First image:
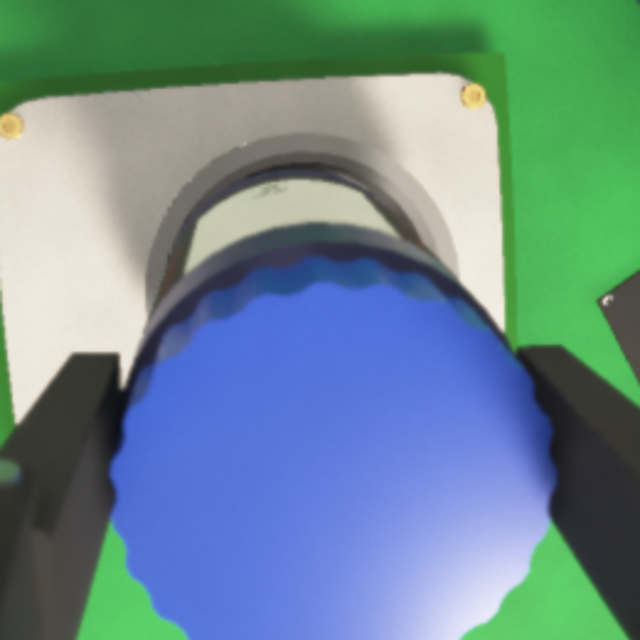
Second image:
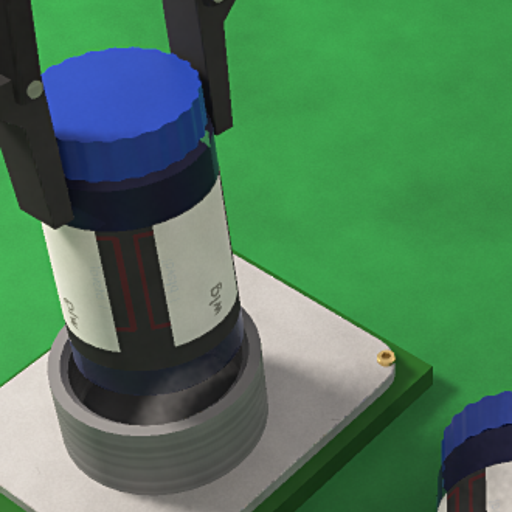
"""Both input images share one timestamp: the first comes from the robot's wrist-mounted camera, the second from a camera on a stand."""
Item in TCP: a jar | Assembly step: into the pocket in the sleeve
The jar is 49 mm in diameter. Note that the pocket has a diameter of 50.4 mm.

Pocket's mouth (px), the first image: [305, 294]
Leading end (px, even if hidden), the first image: [293, 298]
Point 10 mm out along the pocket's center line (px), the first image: [312, 302]
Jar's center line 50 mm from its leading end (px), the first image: [313, 387]
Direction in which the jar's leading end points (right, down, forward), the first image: [0.00, -0.22, 0.98]
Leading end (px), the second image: [159, 343]
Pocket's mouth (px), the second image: [154, 355]
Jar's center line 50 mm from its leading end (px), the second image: [132, 203]
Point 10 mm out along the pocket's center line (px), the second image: [150, 331]
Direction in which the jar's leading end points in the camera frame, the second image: [0.03, 0.79, 0.62]
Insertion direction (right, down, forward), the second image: [-0.01, 0.72, 0.70]
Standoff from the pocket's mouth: 2.7 mm
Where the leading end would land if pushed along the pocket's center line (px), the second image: [161, 350]
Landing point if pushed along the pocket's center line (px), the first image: [292, 296]

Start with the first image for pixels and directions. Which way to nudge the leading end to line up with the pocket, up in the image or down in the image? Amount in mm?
Up, 0.3 mm

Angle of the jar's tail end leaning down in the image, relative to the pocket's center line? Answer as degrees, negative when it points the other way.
6

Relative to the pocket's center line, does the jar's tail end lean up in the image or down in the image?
Down

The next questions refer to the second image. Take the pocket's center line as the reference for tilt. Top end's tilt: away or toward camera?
away

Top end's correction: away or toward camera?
toward
